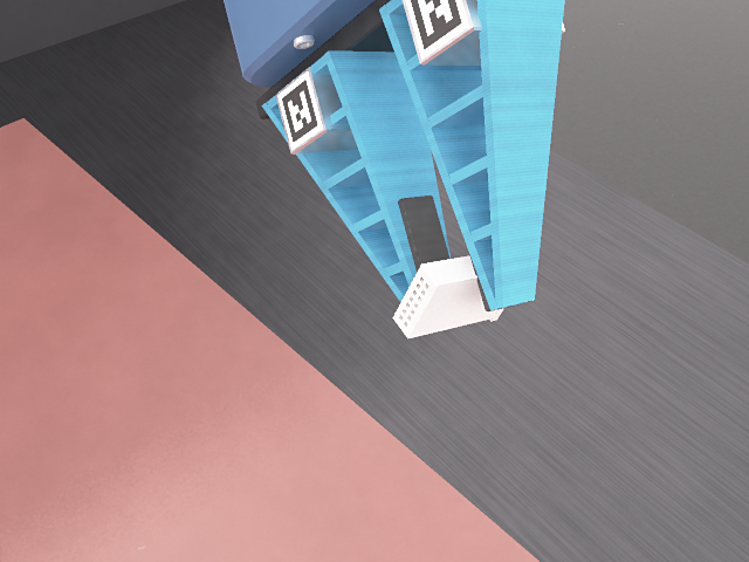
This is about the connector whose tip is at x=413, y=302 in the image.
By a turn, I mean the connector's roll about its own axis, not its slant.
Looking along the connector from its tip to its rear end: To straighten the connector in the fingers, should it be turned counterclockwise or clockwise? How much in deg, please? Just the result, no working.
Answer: Clockwise, 32°
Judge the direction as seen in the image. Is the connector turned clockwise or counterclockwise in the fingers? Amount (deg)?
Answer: Counterclockwise, 32°
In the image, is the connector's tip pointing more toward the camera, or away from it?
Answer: Toward
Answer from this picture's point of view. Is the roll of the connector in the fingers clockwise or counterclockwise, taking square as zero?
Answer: Counterclockwise
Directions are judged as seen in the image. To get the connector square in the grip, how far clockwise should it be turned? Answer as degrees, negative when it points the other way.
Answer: 32
